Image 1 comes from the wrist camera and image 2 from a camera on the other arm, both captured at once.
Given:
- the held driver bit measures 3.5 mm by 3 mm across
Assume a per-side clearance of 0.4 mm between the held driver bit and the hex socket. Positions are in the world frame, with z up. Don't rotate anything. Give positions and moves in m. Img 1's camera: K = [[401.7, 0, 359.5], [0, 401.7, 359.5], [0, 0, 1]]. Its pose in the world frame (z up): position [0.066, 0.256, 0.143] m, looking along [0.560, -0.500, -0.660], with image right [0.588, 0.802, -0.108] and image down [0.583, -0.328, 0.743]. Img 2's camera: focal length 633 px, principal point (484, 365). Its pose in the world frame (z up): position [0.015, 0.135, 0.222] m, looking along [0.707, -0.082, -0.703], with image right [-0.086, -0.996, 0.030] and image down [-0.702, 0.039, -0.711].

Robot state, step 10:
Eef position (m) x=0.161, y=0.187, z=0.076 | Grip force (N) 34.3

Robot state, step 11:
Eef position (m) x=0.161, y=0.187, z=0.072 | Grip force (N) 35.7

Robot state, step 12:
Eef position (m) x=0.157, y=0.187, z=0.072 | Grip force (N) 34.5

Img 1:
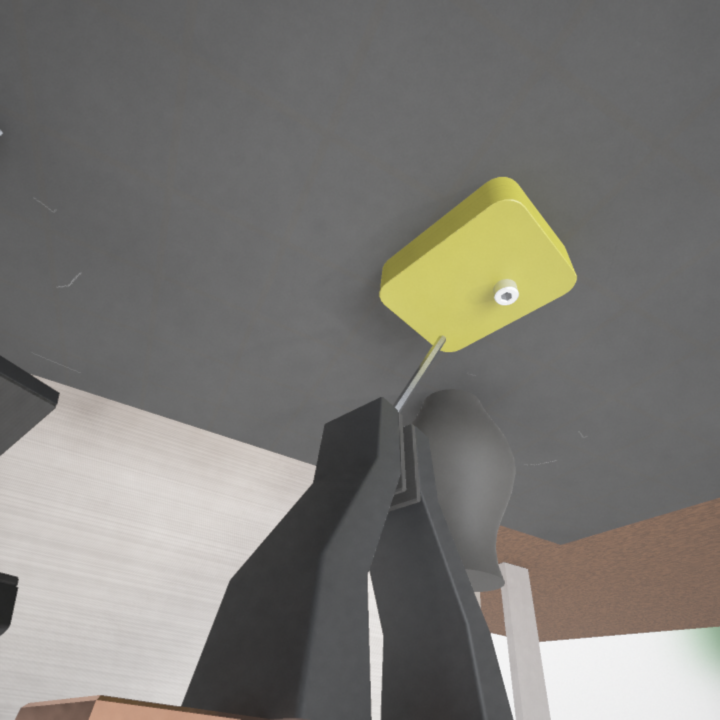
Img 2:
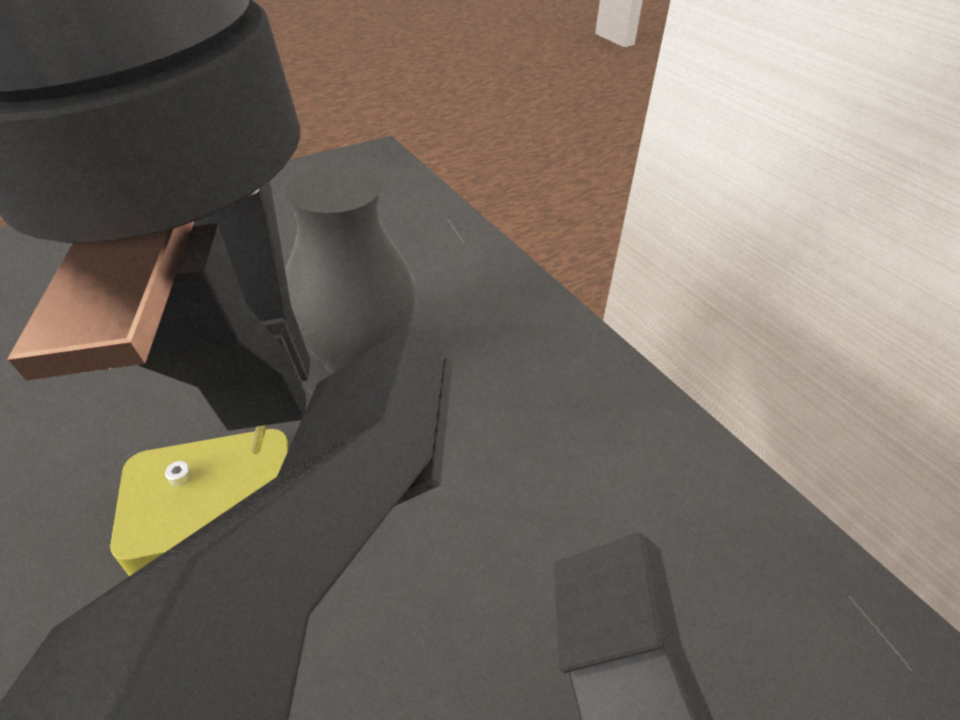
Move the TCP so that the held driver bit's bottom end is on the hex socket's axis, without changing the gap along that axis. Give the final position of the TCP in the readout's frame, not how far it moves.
x=0.152, y=0.216, z=0.072
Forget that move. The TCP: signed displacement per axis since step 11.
x=-0.004, y=0.000, z=0.000
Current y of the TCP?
0.187 m
